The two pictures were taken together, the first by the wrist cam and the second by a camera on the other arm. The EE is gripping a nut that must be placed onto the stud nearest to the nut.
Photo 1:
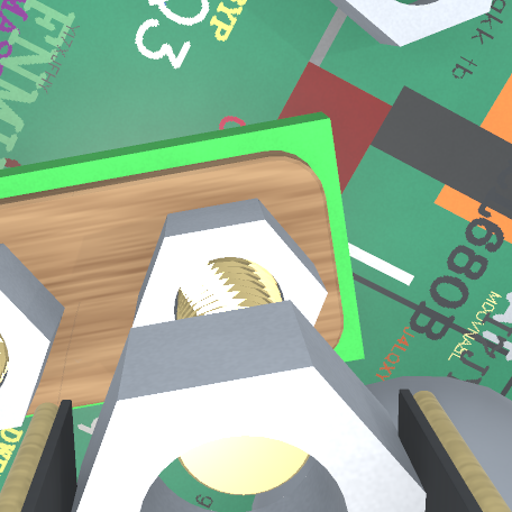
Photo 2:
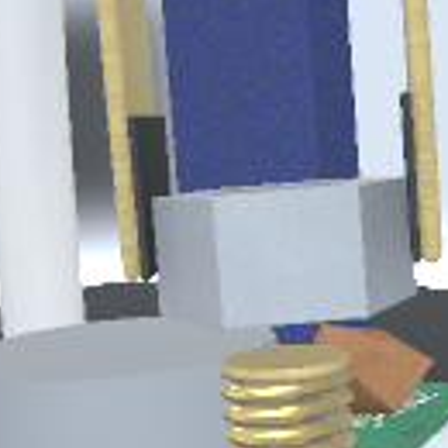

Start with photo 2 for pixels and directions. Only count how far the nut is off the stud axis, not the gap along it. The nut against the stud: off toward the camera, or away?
toward the camera
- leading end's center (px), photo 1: x=233, y=436
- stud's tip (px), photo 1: x=244, y=433
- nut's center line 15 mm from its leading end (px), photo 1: x=240, y=502
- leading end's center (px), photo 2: x=288, y=305
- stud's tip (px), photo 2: x=284, y=356
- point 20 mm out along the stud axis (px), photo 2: x=275, y=245
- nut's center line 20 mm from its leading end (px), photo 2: x=279, y=189
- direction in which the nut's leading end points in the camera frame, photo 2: [0.08, 0.99, 0.08]
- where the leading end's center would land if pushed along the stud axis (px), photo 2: x=292, y=362
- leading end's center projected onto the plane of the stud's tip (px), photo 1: x=230, y=402

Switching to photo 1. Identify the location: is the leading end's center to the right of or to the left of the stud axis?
left
